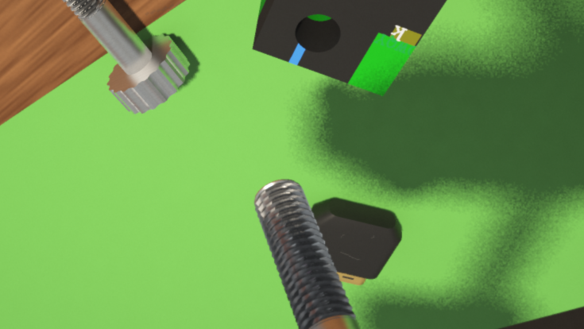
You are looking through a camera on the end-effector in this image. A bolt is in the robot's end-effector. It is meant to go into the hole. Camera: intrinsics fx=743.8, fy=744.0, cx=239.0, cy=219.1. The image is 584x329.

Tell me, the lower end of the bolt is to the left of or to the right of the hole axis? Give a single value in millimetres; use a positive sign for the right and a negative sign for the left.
-4.9

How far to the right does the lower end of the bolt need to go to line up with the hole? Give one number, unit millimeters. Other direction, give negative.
4.9

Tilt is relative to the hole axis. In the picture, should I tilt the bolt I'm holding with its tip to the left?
No

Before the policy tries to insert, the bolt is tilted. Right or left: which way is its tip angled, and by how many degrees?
Left, 21 degrees
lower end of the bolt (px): [277, 195]
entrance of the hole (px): [317, 33]
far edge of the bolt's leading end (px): [276, 211]
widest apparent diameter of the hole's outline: 45 px
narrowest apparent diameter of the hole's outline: 38 px
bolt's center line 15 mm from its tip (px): [301, 256]
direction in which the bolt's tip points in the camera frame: [-0.25, -0.75, 0.62]

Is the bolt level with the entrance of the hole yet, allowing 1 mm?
no
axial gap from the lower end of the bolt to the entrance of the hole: 51.4 mm
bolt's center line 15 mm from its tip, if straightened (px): [270, 257]
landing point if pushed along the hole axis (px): [296, 33]
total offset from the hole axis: 4.9 mm
